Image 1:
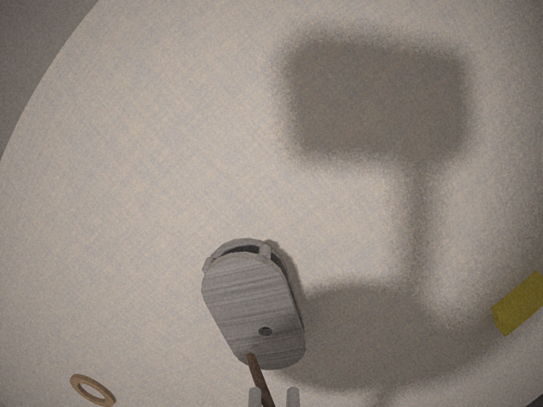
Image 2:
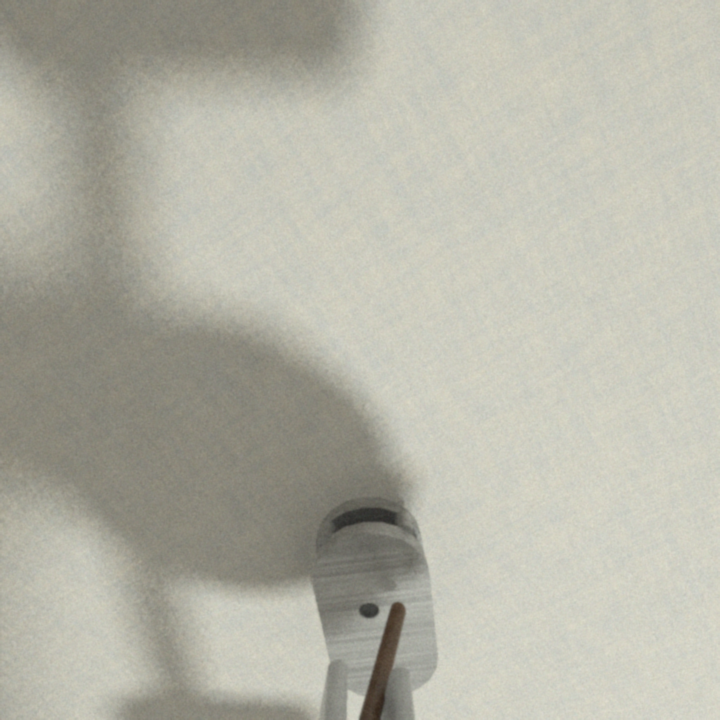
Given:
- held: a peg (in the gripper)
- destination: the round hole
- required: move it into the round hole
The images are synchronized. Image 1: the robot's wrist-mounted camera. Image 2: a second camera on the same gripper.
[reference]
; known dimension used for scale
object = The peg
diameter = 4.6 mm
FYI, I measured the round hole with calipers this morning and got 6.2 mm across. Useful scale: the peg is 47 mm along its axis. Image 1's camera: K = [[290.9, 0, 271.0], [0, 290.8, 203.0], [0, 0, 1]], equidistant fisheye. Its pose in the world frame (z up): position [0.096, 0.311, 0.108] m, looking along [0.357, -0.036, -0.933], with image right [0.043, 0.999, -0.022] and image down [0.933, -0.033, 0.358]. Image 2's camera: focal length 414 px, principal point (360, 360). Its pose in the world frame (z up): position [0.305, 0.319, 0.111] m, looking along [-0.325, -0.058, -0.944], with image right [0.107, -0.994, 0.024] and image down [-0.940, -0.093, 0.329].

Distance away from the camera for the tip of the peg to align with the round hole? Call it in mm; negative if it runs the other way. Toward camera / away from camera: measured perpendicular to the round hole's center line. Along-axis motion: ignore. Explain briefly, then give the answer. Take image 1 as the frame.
Image 1: tip at (249, 353), round hole at (265, 332)
Image 2: tip at (399, 604), round hole at (369, 611)
Let g be the gap along the axis, d the offset away from image 1's camera, and s the offset to the right in image 1
s ≈ -6.4 mm
In image 1 it looks 10.7 mm out along the axis: 0.72 g + 0.69 d + 0.02 s = 10.7
In image 2 it looks -1.2 mm out along the axis: 0.77 g - 0.61 d - 0.17 s = -1.2
Solving: g = 5.2 mm, d = 10.3 mm
=> -10.3
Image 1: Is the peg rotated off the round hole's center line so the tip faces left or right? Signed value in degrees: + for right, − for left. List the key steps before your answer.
Tip at (249, 353)
20 mm back along its center line: (262, 388)
If it were straight, that would be at (245, 389)
The difference has a component of 16.2 px right
At about 2.49 px/mm, that's 16.2 / 2.49 = 6.5 mm
Its rear end leans asin(6.5 / 20) = 19° that way, so its tip points left
=> -19
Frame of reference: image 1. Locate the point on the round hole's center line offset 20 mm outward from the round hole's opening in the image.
(263, 367)
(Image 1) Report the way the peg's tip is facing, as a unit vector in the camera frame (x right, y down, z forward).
[-0.31, -0.33, 0.89]
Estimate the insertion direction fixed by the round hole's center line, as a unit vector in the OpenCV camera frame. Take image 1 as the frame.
[0.02, -0.36, 0.93]
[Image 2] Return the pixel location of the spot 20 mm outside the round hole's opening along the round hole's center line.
(372, 680)
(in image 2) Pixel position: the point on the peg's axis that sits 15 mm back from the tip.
(387, 652)
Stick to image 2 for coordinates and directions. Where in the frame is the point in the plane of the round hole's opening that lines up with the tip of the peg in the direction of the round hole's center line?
(397, 589)
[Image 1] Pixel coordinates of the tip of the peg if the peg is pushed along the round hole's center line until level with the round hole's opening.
(250, 345)
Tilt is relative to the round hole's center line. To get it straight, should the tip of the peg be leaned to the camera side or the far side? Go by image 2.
Lean it 4° to the camera side.
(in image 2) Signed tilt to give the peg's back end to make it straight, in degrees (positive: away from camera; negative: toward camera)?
+4°
